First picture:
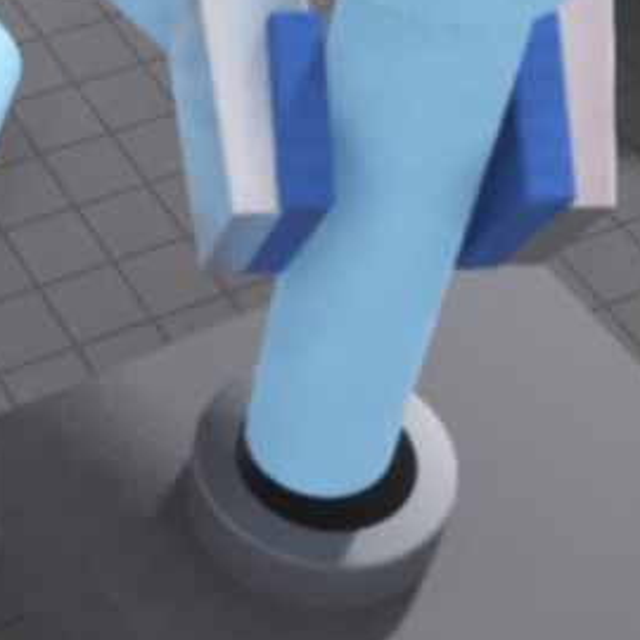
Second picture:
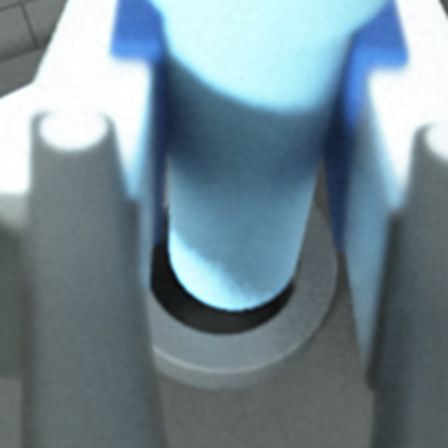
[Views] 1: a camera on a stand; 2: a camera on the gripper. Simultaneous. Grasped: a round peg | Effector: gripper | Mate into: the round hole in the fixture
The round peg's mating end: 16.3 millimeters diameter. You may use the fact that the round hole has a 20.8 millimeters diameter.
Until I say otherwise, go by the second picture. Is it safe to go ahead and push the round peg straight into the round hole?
Yes. It's lined up and straight, so push it straight in.
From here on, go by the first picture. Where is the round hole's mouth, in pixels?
(326, 456)
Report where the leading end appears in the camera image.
(316, 447)
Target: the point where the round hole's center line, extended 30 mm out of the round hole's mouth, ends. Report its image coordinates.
(376, 276)
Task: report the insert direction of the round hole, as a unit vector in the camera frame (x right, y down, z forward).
[-0.03, 0.62, 0.78]
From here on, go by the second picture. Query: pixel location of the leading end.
(233, 252)
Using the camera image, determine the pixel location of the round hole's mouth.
(221, 258)
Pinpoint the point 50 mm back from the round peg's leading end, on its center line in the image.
(254, 54)
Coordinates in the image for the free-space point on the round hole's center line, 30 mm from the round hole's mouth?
(230, 157)
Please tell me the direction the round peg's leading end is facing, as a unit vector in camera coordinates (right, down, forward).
[0.01, 0.51, 0.86]
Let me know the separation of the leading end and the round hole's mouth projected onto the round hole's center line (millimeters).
2 mm
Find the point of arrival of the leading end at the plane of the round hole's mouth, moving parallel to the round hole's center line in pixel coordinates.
(233, 257)
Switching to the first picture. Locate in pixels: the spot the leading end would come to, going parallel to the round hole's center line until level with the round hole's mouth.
(313, 457)
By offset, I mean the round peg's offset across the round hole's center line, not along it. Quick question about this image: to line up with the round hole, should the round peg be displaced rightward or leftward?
It should be displaced rightward.
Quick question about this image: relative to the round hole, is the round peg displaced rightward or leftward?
It's displaced leftward.
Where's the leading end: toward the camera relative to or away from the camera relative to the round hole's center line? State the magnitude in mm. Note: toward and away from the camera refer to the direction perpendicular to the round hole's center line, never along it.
toward, 1 mm
